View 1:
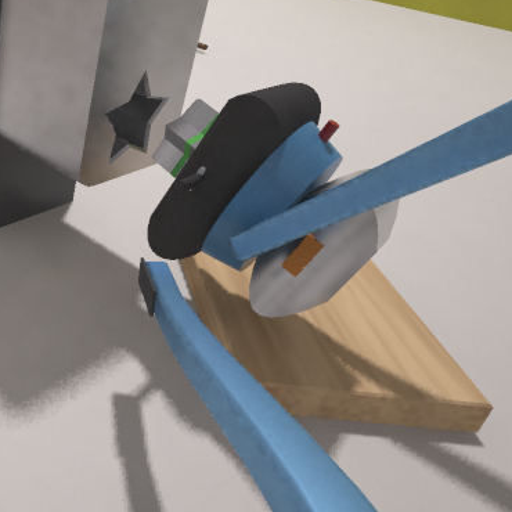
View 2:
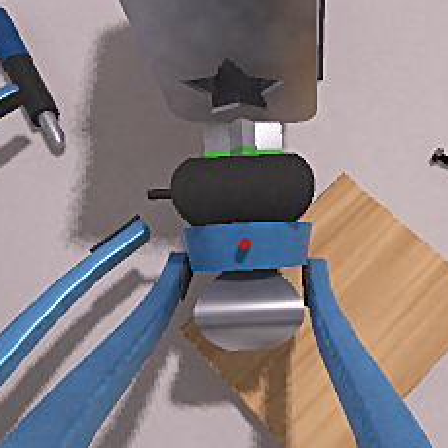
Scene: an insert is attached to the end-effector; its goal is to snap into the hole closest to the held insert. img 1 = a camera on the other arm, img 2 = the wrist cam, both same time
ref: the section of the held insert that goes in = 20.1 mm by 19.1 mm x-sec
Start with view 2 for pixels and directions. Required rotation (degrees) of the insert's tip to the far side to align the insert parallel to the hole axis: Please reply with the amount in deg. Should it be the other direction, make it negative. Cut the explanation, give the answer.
16.3
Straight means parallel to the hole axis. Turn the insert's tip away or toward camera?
away
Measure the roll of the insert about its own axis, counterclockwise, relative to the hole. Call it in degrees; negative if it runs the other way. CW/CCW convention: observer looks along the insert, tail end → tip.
-5.4
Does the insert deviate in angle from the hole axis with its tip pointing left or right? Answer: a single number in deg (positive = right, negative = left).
-7.4
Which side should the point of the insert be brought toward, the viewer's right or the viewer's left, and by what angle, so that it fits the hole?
The viewer's right, 7.4°
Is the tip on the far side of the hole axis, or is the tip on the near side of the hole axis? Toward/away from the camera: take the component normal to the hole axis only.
Near side
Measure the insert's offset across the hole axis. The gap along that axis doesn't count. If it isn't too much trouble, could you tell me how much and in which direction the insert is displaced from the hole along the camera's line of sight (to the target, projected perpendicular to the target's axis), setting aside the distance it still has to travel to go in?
2 mm toward the camera
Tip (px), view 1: x=177, y=129
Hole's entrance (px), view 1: x=135, y=121
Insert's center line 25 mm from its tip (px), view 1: x=250, y=187
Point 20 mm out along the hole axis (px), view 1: x=194, y=147
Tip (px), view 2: x=242, y=126
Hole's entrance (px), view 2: x=234, y=90
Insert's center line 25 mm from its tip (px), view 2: x=247, y=220
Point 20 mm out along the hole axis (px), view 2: x=228, y=156
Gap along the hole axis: 12 mm
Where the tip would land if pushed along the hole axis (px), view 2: x=245, y=88
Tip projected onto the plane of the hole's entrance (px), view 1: x=143, y=114
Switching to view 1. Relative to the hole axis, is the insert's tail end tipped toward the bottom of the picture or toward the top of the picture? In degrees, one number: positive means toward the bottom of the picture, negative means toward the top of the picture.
13.9
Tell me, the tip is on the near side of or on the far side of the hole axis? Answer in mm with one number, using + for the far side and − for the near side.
3
